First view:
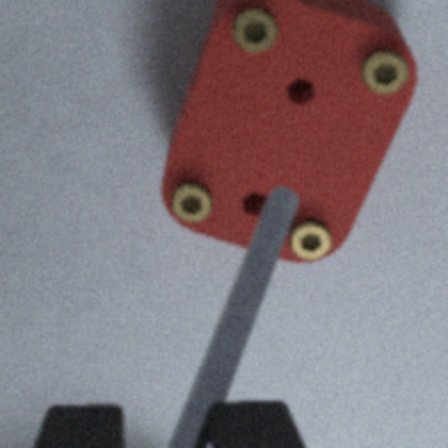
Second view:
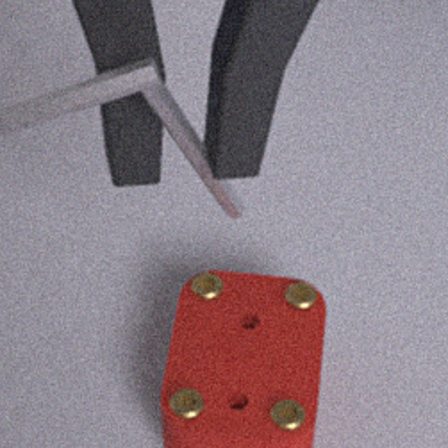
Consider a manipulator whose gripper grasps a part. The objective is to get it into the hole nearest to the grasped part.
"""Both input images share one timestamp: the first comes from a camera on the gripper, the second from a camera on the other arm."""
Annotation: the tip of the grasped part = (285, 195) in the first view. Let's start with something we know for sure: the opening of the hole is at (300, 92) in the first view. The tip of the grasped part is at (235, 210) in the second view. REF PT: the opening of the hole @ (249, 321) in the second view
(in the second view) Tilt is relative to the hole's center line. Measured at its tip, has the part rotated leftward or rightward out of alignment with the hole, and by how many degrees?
Rightward, 12°
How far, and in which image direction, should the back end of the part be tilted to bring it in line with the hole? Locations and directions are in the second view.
12° to the right
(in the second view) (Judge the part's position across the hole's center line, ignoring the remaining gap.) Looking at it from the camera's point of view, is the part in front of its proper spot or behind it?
front
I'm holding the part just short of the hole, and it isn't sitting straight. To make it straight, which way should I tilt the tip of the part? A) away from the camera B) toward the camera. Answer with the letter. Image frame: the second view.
B
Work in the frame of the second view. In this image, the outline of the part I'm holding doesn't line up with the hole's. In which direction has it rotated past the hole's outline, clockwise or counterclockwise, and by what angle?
Counterclockwise, 19°.
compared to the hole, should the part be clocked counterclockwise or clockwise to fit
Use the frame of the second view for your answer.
clockwise
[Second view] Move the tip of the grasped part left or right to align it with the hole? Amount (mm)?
3.3 mm right
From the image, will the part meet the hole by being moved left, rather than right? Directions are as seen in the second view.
No
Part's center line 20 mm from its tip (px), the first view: (230, 338)
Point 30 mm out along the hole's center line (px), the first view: (314, 180)
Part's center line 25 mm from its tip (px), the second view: (204, 164)
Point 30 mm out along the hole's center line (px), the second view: (253, 220)
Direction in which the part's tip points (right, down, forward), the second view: [0.20, 0.20, 0.96]
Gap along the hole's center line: 33.7 mm
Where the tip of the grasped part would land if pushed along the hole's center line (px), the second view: (232, 324)
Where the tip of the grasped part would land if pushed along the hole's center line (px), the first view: (276, 93)
